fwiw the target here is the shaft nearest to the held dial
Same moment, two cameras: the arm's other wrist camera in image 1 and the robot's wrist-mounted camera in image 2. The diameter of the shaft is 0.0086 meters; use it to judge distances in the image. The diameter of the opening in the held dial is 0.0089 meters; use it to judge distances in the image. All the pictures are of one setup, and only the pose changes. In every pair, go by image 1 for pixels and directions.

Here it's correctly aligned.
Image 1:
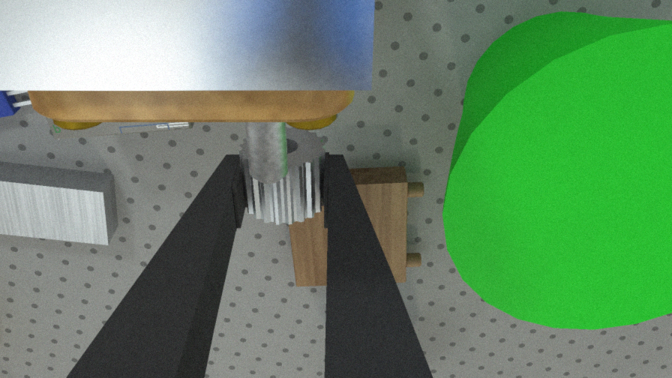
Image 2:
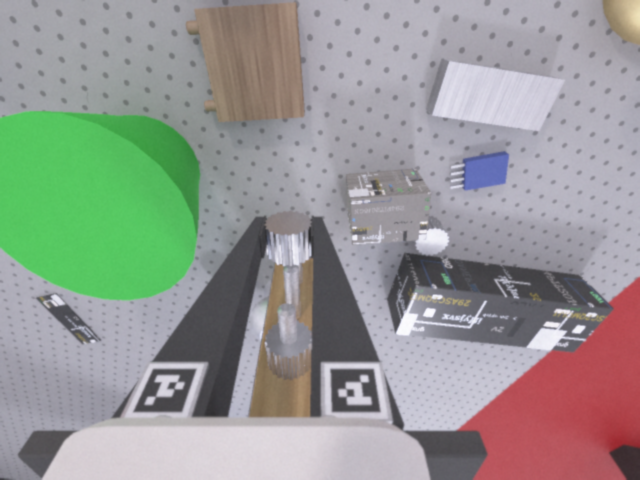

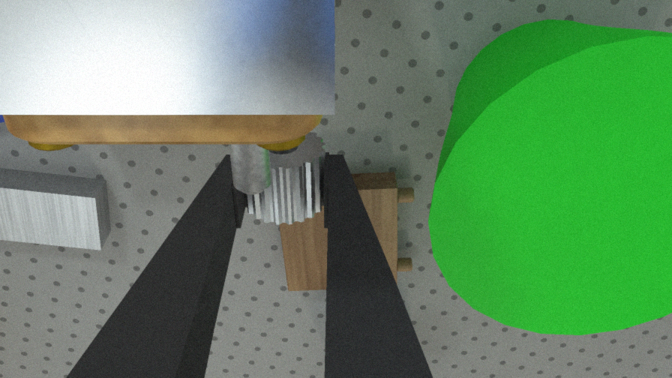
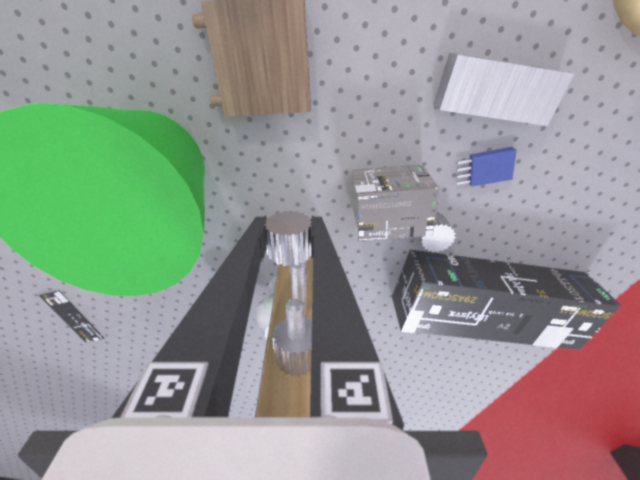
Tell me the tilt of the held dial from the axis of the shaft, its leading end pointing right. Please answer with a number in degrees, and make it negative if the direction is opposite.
0

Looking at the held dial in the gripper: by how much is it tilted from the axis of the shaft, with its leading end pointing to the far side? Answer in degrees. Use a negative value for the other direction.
0

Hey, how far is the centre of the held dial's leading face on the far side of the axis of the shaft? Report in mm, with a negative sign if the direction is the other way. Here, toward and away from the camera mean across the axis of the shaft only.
-0.6

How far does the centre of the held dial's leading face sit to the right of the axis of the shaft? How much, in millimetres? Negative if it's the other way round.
+3.9
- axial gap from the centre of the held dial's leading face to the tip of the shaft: 6.5 mm

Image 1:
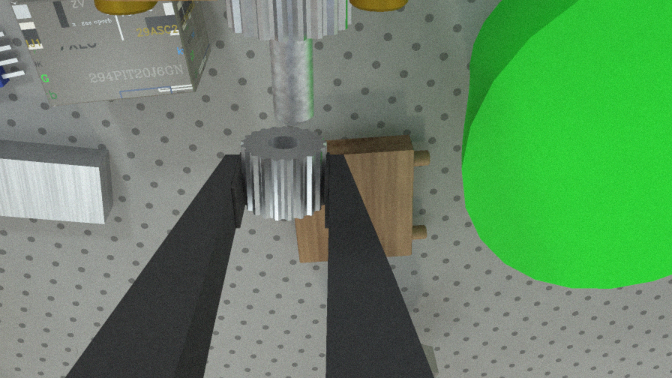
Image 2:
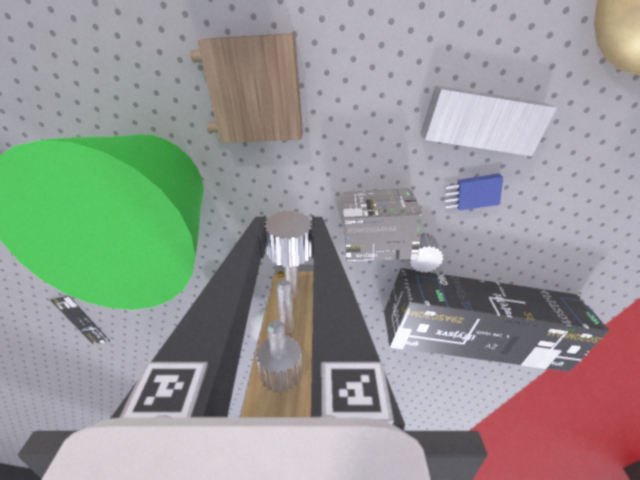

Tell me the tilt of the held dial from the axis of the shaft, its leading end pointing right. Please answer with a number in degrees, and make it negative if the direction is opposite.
+2

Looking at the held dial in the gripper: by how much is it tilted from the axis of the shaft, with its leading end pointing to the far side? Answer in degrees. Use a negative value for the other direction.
+5

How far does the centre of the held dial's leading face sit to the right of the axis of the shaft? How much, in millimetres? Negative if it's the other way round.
-4.3
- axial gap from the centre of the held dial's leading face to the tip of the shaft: 22.6 mm

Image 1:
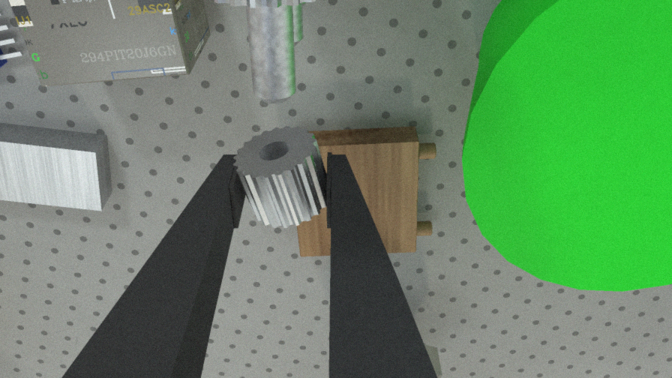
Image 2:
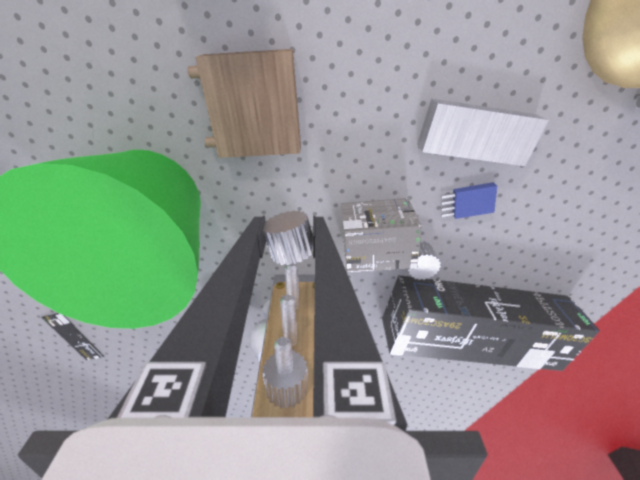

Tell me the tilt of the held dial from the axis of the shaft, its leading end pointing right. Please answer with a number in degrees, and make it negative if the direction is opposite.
-13

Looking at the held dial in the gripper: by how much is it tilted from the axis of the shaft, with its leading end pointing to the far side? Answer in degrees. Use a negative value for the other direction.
-3

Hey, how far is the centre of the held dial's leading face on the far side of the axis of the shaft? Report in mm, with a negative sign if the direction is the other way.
+2.6

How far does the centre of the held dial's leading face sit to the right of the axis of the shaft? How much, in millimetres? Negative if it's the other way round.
-4.6
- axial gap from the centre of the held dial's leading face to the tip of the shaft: 31.3 mm

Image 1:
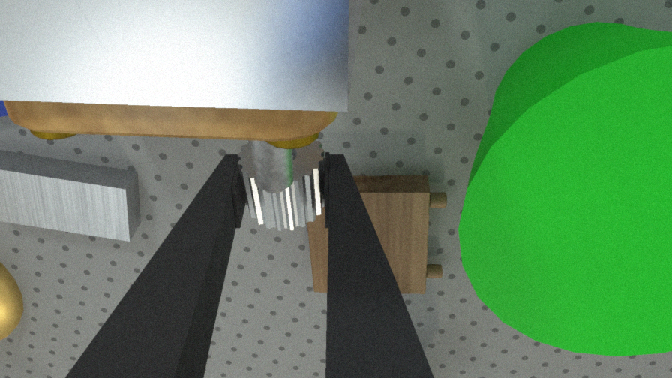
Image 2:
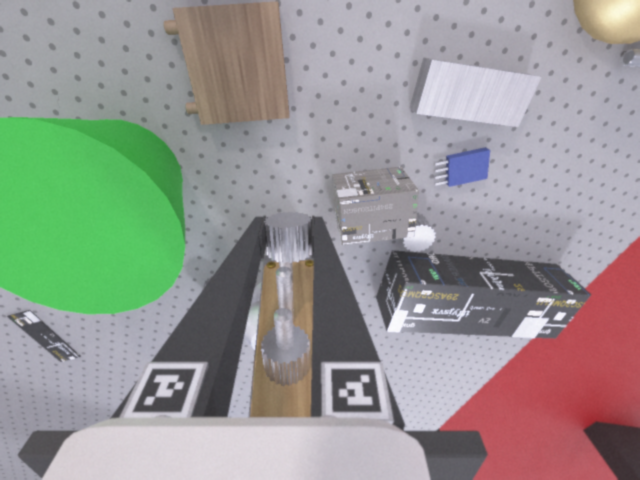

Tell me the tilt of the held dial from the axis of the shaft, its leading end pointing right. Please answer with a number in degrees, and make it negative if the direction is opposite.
-3

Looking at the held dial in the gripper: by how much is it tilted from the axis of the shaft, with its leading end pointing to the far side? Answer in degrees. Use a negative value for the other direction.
-11

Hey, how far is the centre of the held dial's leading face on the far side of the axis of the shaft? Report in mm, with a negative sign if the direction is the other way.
+1.6

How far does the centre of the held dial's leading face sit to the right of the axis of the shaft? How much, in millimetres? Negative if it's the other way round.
-3.9
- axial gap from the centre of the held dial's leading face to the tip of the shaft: 10.6 mm
